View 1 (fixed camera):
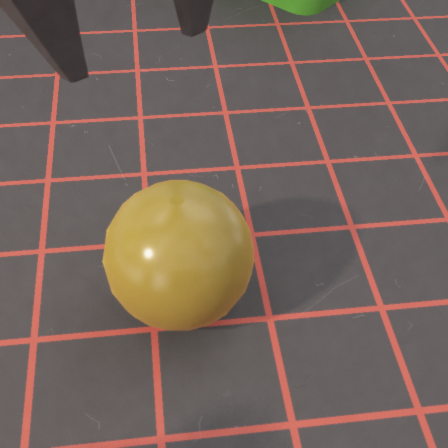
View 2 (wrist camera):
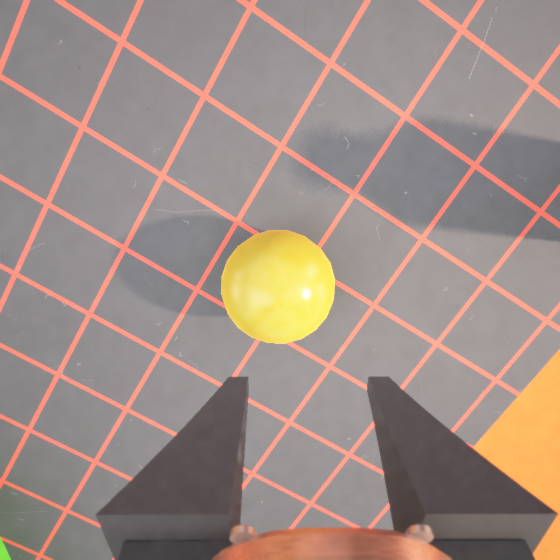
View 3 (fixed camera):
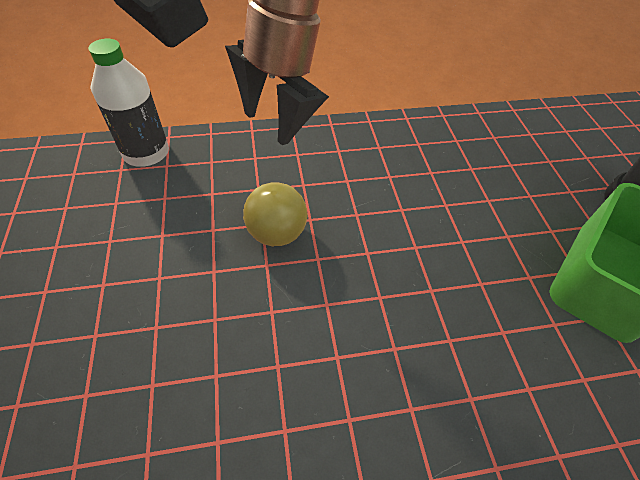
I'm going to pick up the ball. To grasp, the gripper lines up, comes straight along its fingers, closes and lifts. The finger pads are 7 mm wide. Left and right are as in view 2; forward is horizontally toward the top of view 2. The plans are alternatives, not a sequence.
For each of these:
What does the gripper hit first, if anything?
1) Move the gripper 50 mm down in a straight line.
Nothing
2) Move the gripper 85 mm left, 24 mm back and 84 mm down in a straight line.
Nothing
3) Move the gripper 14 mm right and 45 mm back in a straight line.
Nothing
